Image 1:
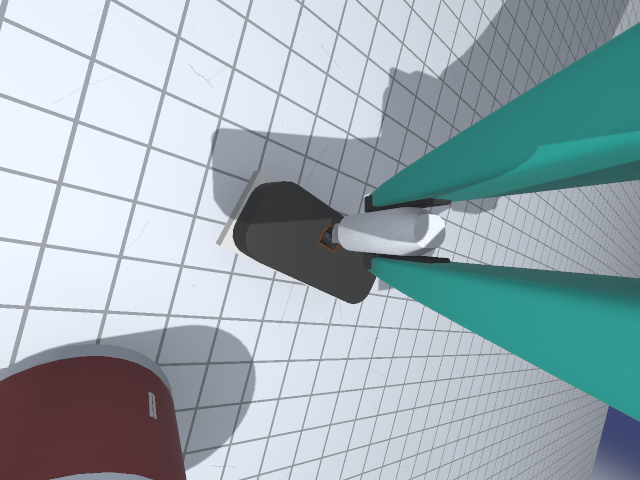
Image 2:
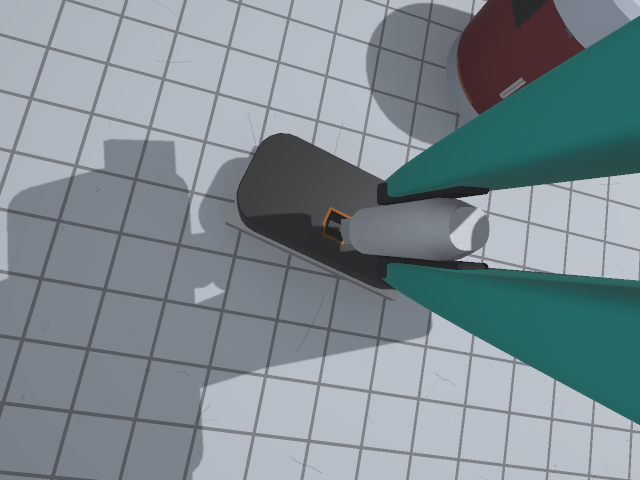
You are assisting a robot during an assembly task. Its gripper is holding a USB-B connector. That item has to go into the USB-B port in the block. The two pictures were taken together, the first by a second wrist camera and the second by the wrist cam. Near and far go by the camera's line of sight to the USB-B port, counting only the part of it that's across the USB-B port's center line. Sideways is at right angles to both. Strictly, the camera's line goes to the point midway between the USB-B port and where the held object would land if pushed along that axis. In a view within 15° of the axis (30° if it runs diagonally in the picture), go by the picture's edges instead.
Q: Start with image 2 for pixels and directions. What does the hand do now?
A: Tilt the USB-B connector's back end 12 degrees up in the image and 6 degrees toward the camera, pivoting on its tip. Turn it 26 degrees clockwise, as seen from its back end. Move the USB-B connector 3.6 mm up in the image. Then guide it straight in.
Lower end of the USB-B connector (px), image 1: (341, 233)
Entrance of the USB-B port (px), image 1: (331, 237)
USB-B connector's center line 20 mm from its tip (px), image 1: (368, 232)
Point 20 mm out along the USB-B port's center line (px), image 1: (363, 245)
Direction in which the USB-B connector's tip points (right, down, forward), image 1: [-0.37, -0.01, 0.93]
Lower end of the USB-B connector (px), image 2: (352, 231)
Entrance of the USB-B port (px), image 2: (338, 226)
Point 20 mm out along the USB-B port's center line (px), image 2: (355, 215)
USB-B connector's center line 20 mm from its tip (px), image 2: (389, 230)
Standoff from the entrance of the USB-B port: 9.2 mm
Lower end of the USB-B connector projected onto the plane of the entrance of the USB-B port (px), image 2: (344, 235)
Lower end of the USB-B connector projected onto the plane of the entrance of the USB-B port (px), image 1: (327, 230)

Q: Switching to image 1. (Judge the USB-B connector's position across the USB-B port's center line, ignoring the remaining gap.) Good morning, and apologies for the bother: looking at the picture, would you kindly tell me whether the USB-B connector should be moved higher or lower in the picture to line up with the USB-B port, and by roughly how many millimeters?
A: Lower, by 2.6 mm

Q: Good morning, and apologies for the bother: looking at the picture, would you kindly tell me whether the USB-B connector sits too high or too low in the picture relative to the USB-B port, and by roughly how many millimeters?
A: Too high, by 2.6 mm

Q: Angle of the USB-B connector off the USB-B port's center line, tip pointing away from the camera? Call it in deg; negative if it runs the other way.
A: +12
